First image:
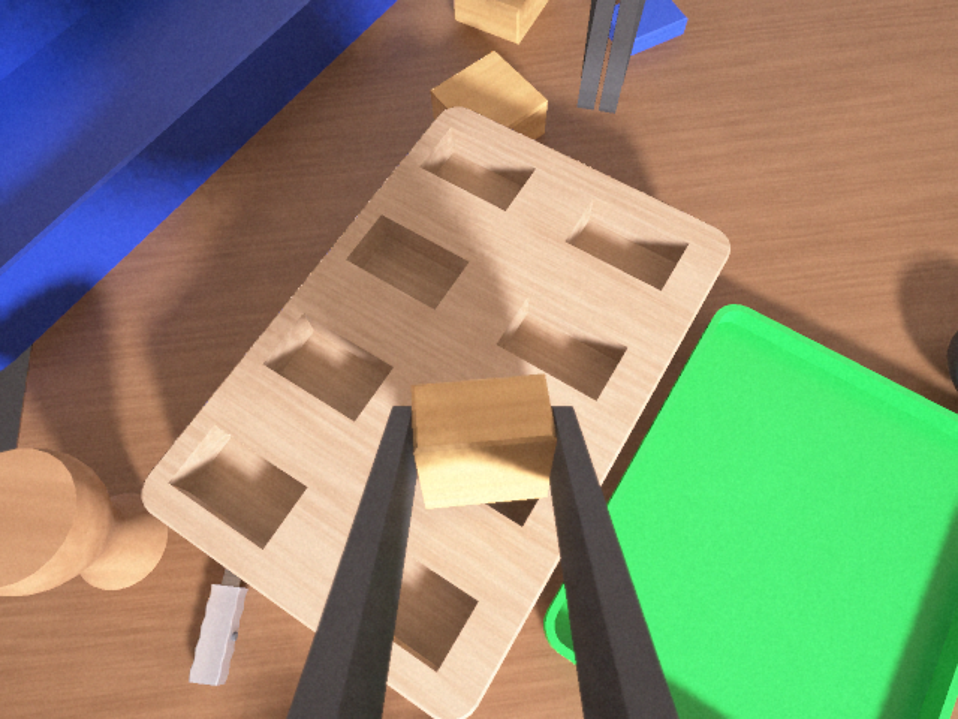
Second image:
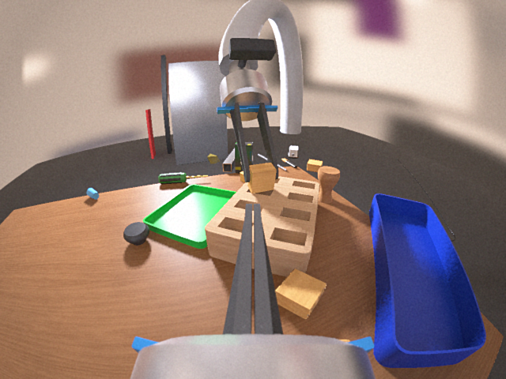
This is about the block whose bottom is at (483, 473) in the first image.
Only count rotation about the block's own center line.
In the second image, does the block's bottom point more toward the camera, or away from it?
away
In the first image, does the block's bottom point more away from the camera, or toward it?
away
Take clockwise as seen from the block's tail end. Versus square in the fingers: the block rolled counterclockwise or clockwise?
counterclockwise
